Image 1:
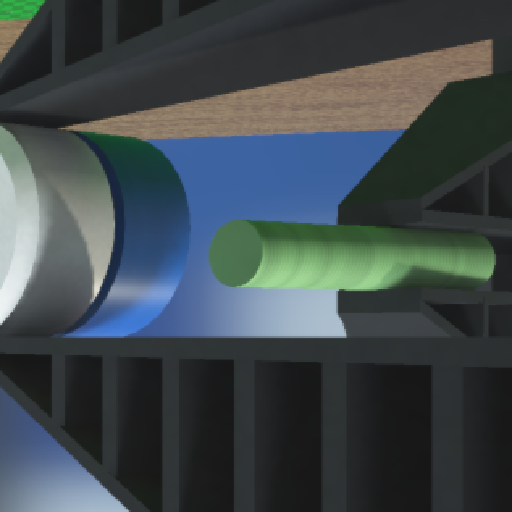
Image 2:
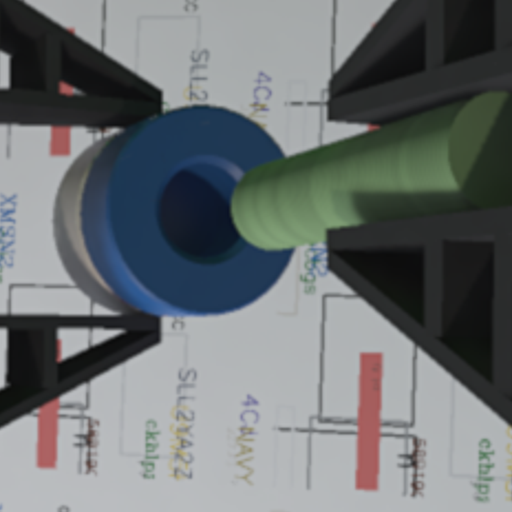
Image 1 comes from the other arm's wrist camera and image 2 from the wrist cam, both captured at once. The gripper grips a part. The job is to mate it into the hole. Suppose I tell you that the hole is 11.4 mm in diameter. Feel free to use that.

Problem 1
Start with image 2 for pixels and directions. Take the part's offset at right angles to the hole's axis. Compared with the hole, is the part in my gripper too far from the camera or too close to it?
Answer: It's too close to the camera.
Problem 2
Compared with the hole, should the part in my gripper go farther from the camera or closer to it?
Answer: It should go farther from the camera.
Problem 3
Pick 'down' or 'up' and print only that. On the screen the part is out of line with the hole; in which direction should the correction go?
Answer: up
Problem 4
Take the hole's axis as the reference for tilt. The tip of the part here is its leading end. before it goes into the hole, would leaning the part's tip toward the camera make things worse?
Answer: no
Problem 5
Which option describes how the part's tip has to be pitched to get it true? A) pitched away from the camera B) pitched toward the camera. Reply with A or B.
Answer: B
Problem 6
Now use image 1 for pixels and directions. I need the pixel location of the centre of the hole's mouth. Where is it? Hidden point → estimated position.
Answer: (113, 238)
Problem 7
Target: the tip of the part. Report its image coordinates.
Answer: (235, 253)
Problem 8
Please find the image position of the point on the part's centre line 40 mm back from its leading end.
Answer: (440, 260)
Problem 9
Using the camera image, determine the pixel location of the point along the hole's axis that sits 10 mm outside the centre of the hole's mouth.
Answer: (171, 241)
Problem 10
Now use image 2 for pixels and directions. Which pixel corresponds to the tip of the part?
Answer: (272, 206)
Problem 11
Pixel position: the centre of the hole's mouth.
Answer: (207, 209)
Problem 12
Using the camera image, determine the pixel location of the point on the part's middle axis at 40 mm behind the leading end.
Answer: (467, 160)
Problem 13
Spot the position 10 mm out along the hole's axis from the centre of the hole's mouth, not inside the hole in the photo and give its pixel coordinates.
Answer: (241, 202)
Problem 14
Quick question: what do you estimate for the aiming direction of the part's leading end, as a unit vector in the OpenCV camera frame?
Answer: [-0.22, 0.03, 0.97]
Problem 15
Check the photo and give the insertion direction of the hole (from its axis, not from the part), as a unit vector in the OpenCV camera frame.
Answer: [-0.28, 0.03, 0.96]
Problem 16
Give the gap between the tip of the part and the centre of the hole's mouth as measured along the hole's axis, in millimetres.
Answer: 20.4 mm
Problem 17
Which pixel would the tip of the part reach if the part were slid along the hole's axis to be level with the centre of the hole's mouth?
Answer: (198, 220)
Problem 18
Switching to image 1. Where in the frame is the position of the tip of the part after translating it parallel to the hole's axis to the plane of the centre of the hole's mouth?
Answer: (119, 247)
